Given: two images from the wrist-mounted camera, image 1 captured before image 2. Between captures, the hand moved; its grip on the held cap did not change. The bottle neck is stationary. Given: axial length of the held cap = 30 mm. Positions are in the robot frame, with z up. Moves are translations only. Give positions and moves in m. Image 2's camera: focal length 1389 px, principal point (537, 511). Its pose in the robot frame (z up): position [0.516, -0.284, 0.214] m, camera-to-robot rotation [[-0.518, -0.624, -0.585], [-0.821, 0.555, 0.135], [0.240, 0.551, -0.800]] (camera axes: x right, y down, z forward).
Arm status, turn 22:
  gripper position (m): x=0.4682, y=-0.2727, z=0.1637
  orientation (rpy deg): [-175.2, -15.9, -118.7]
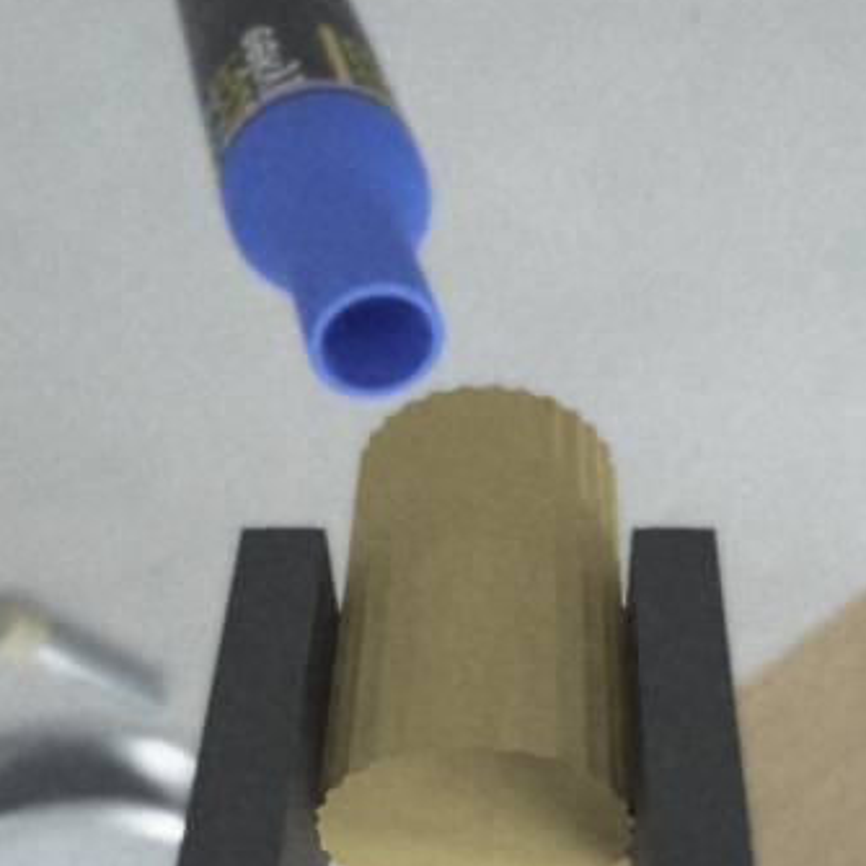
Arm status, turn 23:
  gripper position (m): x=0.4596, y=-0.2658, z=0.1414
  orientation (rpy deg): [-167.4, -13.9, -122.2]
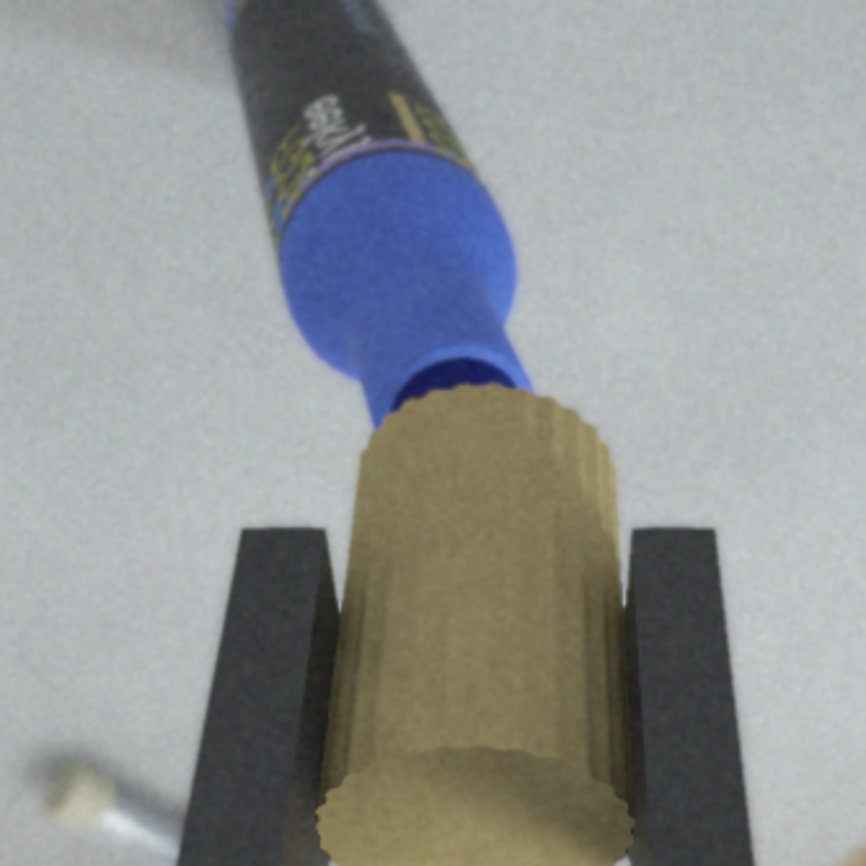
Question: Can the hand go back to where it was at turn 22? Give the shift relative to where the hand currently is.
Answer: x=0.0086, y=-0.0069, z=0.0223
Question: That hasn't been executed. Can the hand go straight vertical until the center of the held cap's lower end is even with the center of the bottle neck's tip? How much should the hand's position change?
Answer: x=0.0000, y=0.0000, z=-0.0124
